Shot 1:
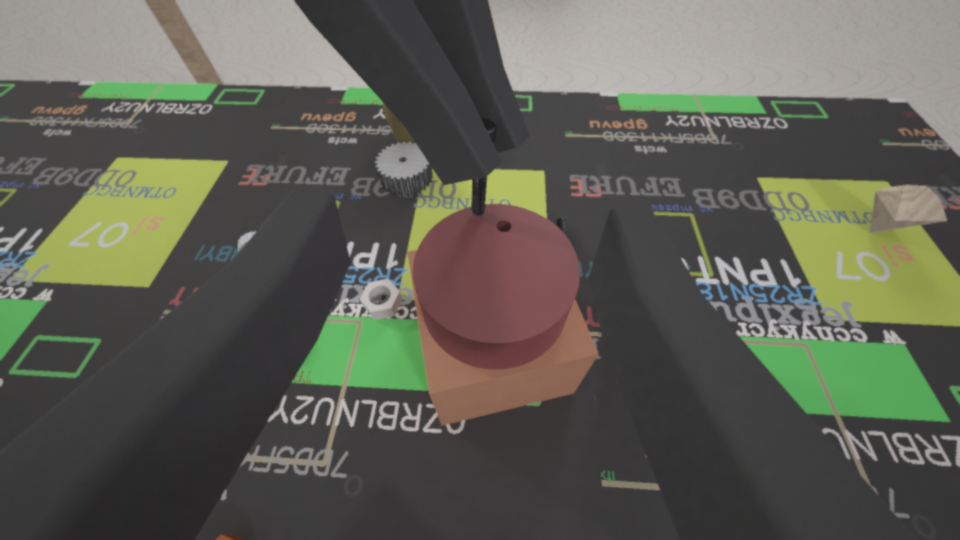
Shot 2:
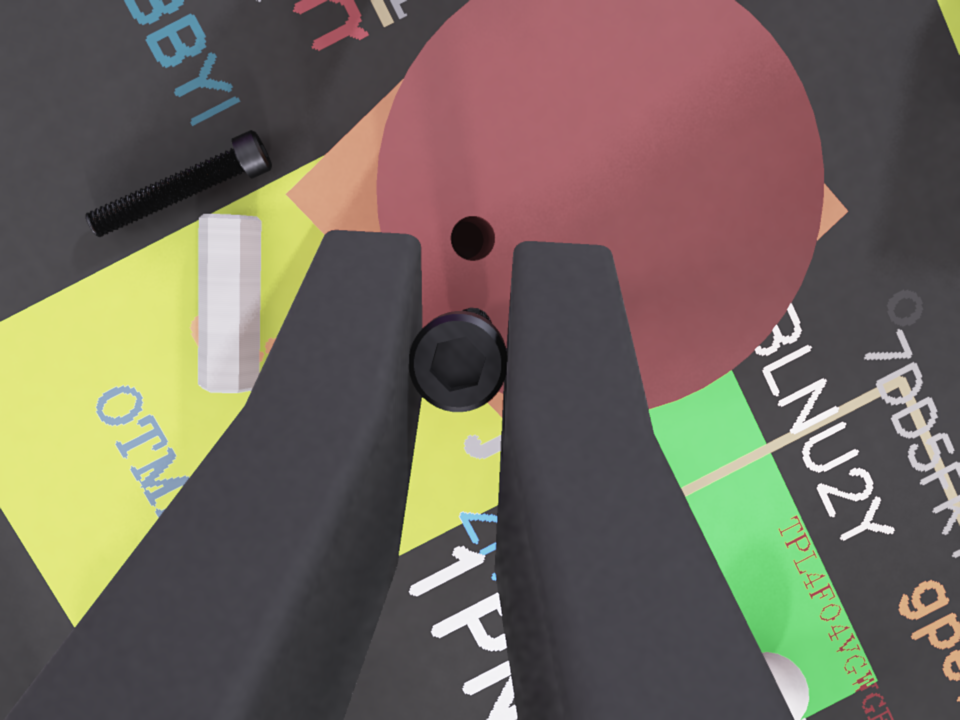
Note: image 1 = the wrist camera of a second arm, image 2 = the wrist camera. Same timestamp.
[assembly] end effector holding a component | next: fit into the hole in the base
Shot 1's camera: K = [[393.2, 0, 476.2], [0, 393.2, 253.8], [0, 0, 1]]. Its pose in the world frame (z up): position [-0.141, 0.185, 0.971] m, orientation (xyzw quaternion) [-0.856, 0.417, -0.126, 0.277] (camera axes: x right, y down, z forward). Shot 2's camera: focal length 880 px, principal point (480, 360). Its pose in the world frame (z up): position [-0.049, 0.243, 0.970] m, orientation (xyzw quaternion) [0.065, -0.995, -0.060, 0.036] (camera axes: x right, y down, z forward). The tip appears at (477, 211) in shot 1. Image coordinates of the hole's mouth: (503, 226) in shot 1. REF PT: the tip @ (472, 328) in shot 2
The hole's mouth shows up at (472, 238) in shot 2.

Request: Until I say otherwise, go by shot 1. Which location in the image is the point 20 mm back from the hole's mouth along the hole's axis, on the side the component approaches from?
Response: (506, 191)

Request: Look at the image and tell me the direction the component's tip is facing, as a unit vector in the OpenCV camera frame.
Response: [-0.04, 0.64, 0.77]

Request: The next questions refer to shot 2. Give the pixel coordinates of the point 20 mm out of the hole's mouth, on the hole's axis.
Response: (482, 236)

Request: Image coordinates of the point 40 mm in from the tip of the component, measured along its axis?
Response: (457, 363)

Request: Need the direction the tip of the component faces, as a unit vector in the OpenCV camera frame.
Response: [0.02, -0.12, 0.99]

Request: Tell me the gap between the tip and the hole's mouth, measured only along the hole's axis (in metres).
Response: 0.0019 m

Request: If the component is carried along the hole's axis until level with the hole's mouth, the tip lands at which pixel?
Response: (471, 327)

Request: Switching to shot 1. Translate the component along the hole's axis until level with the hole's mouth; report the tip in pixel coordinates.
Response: (478, 214)

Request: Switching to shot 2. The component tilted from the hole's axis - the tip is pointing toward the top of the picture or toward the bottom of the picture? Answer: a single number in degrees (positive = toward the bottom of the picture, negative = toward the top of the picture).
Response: 0

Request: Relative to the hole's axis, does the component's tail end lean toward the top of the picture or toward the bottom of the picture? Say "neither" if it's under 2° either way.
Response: neither

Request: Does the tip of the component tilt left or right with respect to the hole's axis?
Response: right

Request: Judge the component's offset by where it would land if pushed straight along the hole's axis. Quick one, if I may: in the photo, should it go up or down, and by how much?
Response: Up, 12.4 mm

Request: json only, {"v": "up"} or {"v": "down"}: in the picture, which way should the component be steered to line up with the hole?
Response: {"v": "up"}

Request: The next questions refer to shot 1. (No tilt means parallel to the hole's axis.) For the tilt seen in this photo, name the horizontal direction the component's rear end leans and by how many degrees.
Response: Right, 3°

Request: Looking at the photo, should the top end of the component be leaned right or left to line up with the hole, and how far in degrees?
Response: Left, 3°

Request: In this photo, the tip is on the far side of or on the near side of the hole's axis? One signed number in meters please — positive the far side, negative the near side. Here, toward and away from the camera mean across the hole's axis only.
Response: 0.0061

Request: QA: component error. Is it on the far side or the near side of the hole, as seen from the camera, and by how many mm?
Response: Far side, 6.1 mm
